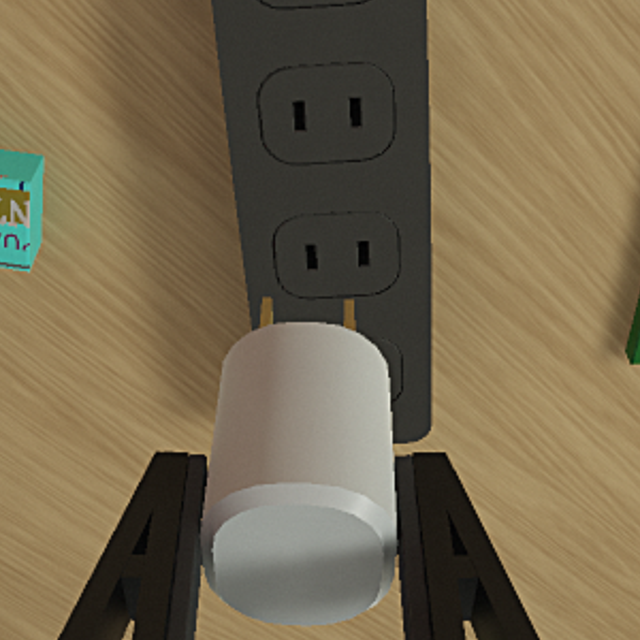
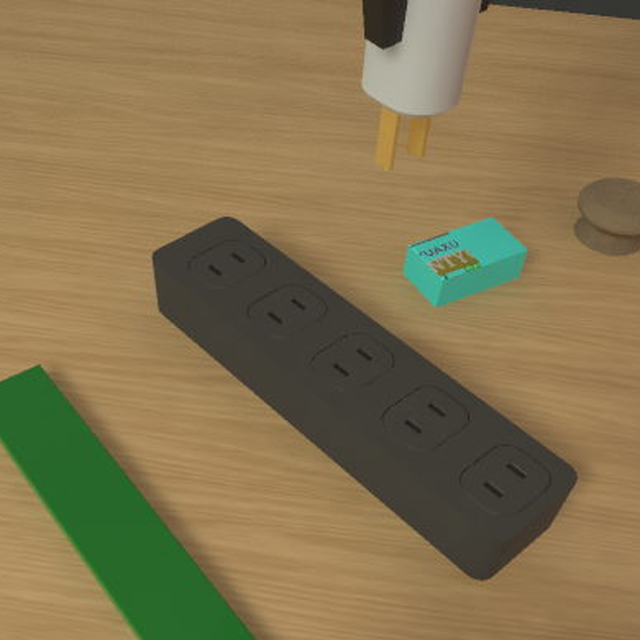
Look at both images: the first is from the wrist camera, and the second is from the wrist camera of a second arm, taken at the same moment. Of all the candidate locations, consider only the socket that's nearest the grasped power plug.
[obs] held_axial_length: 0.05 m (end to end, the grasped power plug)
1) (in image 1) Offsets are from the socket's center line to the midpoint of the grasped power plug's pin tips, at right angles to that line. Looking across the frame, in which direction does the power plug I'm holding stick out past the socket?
To the left.

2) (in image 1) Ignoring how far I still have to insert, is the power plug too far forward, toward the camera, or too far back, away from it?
It's too far forward.

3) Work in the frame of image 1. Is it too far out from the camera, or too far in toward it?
Too far in toward the camera, 2.3 mm.

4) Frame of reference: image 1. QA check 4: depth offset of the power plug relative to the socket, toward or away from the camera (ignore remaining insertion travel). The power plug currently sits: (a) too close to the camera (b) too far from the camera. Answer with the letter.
a

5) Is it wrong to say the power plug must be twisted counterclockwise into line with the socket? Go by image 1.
No

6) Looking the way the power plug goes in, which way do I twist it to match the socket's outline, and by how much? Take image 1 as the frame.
Counterclockwise, 4°

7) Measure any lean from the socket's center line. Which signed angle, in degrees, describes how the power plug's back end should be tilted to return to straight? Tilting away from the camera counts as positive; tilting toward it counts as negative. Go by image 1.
-2°
